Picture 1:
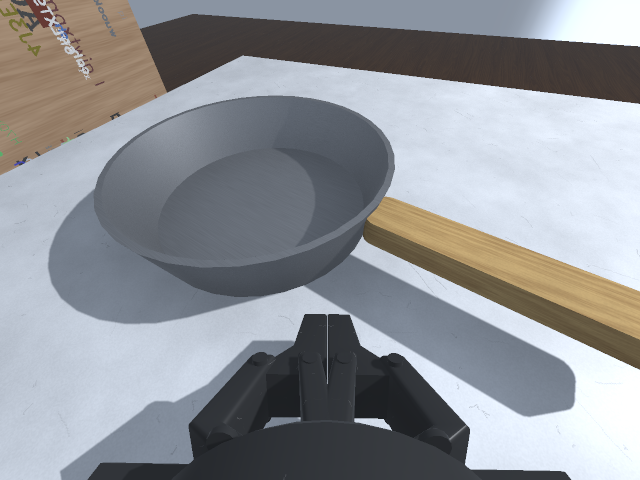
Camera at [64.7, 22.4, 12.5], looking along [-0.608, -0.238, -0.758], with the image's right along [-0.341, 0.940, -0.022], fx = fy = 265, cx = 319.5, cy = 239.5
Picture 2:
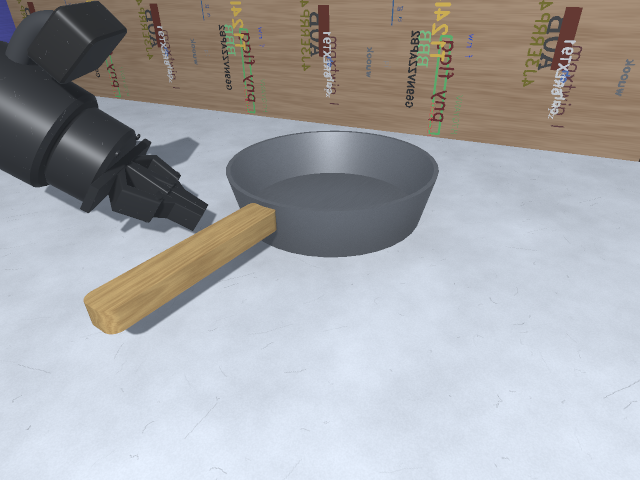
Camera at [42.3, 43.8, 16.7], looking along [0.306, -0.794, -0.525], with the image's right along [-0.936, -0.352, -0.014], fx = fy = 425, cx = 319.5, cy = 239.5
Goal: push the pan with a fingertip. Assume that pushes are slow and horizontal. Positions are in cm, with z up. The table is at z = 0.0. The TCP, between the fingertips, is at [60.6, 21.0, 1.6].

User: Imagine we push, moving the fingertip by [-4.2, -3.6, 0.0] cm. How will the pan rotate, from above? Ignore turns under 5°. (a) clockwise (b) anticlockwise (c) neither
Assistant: c

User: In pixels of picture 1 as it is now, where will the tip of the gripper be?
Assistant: [290, 238]

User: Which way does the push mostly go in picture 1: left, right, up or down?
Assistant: up

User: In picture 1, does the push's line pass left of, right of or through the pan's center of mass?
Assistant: Through it
